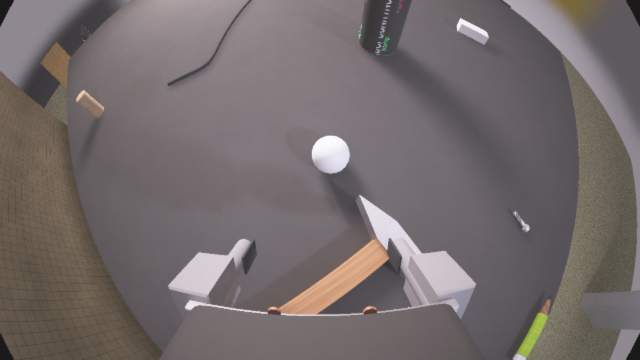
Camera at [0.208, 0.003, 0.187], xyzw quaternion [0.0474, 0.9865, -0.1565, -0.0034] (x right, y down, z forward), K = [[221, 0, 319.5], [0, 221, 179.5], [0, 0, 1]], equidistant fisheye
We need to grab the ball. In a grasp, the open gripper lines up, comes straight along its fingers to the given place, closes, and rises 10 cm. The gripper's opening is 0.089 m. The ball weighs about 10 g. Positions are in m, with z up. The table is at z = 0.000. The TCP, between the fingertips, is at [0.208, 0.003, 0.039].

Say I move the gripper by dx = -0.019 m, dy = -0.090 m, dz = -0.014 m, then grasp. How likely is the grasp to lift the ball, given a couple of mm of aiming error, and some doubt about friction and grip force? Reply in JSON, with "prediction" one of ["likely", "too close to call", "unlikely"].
{"prediction": "too close to call"}
